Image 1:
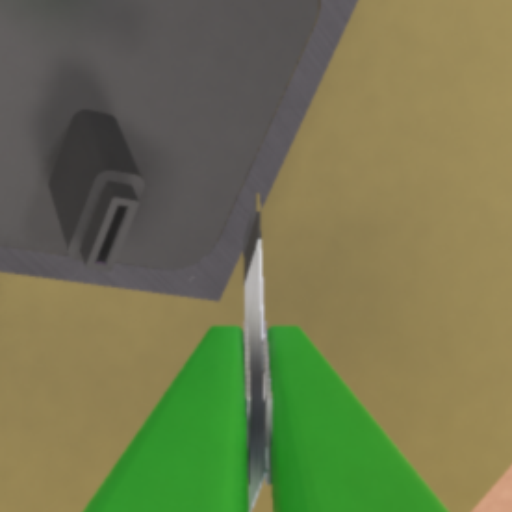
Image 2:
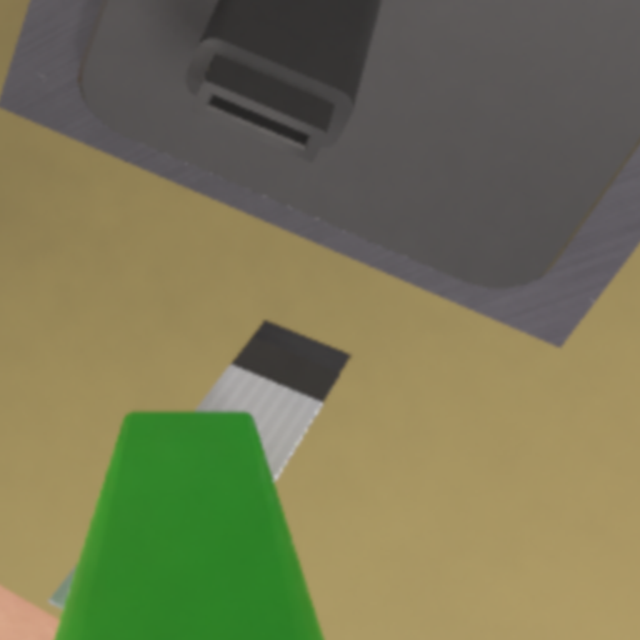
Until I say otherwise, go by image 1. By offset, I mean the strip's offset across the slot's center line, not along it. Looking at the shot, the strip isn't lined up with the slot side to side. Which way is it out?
Right
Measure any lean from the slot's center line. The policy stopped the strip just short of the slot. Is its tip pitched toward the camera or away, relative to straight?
Its tip is pitched toward the camera.
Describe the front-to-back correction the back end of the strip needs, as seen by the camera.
Leaning toward the camera
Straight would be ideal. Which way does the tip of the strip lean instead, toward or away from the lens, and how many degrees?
Toward the lens, 2°
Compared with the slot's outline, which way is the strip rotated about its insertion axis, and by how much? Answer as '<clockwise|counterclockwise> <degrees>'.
counterclockwise 12
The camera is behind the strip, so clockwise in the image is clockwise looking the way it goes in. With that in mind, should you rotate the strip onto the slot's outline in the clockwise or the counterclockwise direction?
Rotate it in the clockwise direction.
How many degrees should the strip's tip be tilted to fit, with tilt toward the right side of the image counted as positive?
-19°
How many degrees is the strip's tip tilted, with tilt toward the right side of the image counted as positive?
19°
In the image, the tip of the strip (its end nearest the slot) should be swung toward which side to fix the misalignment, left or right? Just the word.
left
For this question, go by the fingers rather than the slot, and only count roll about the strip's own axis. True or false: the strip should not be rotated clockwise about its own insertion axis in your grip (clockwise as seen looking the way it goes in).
True
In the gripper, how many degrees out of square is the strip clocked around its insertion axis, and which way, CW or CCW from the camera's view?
12° CW
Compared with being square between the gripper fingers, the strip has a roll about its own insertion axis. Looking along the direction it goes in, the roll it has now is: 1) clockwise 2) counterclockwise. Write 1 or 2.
1
